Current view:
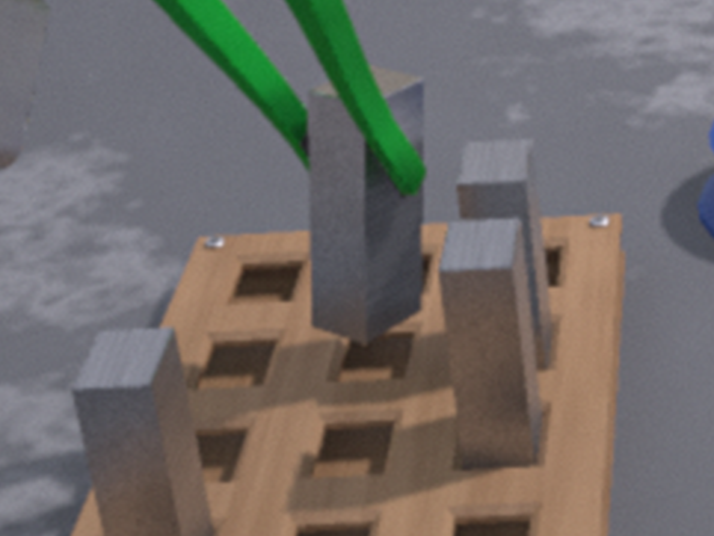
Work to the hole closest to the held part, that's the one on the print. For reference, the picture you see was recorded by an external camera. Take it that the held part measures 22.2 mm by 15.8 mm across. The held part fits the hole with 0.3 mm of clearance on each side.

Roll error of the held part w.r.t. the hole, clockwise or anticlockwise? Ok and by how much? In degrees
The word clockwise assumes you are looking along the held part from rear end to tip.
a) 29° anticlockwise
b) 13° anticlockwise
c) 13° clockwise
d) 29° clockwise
d
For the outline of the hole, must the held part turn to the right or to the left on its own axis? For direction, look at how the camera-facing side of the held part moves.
Right
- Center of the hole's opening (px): (375, 350)
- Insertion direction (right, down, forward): [0.07, 0.89, 0.45]
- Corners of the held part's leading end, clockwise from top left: (311, 327), (368, 295), (422, 312), (365, 345)
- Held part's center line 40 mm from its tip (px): (366, 162)
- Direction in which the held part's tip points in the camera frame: [-0.05, 0.92, 0.38]
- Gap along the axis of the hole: 10 mm
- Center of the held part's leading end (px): (367, 319)
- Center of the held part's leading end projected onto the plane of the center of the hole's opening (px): (372, 357)
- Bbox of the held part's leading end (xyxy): [311, 295, 422, 345]
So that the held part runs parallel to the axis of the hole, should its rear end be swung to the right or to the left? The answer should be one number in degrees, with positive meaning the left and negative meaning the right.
7
